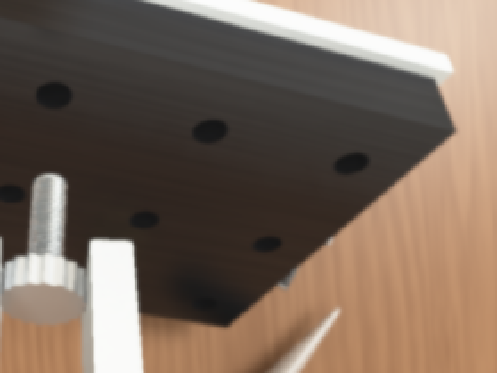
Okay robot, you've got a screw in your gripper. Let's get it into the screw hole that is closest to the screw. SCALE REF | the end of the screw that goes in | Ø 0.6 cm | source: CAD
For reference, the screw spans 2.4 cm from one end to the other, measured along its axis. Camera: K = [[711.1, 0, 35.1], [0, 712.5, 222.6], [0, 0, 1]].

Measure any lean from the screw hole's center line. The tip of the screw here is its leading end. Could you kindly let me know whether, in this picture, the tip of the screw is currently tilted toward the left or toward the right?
The tip is tilted toward the right.

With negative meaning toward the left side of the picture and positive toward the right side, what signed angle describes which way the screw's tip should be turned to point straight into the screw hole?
-2°

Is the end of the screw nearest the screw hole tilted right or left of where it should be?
right
